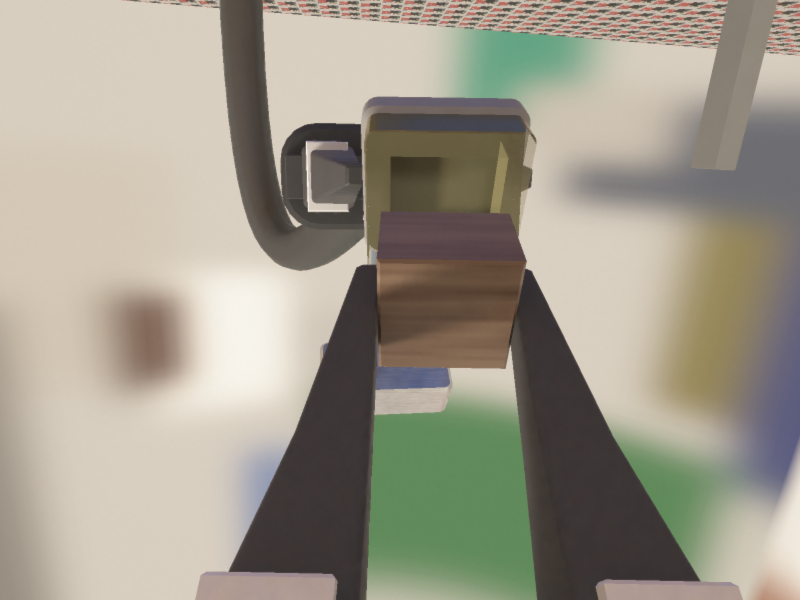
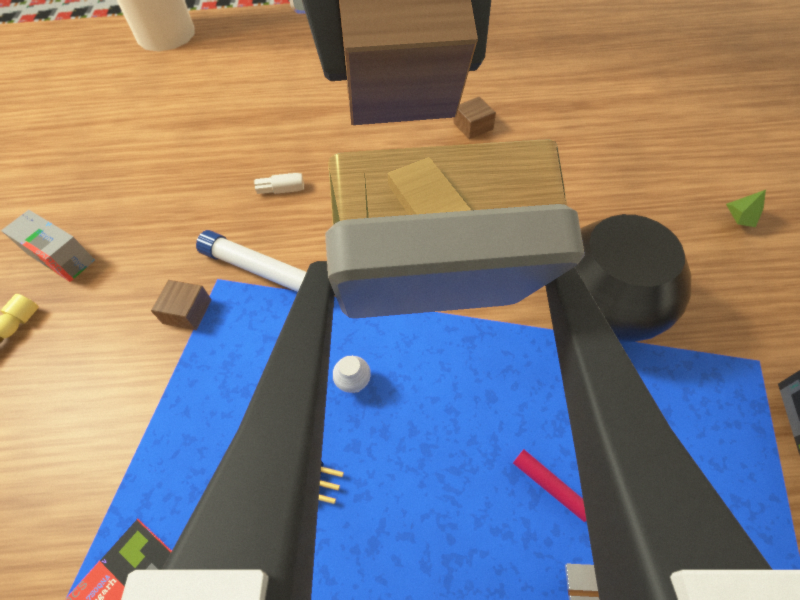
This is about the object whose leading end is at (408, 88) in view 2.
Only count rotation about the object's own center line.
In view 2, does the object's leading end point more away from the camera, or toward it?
toward

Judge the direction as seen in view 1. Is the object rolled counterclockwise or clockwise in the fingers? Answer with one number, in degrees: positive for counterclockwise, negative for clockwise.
0
